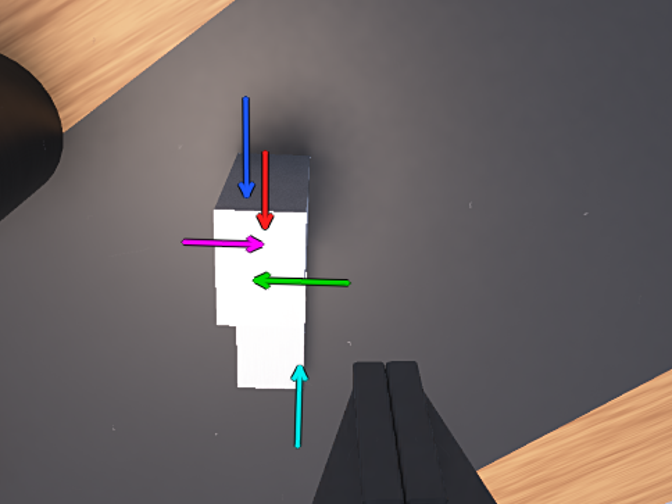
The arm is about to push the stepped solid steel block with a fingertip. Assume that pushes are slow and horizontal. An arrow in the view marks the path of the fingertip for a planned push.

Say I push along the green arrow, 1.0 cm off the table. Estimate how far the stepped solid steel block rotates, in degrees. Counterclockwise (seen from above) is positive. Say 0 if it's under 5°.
-32
